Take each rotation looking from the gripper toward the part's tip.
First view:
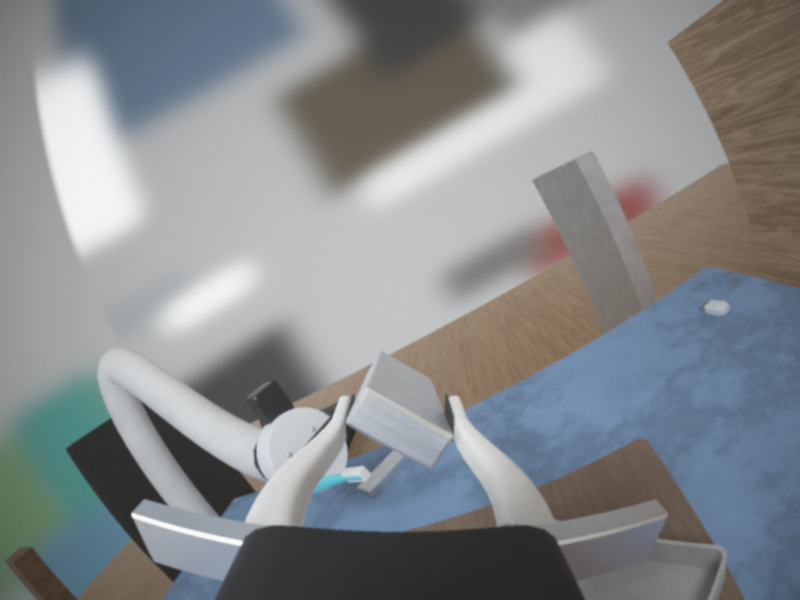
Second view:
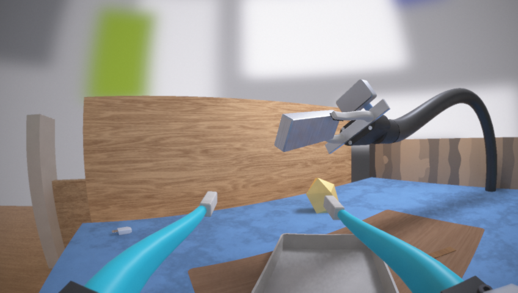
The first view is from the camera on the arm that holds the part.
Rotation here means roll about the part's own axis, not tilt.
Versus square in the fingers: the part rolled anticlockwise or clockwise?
Clockwise
